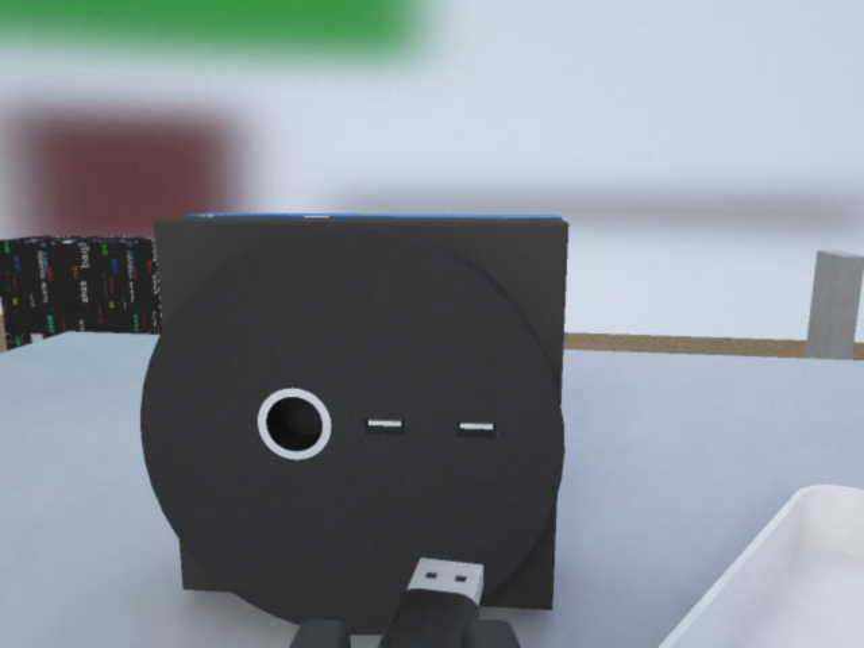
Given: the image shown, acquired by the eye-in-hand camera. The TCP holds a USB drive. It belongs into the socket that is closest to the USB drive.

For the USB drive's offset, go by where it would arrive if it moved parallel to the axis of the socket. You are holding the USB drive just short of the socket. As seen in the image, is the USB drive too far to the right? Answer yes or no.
No
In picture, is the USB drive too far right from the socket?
No
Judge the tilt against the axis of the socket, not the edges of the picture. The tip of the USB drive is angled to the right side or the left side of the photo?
It is angled to the right side.
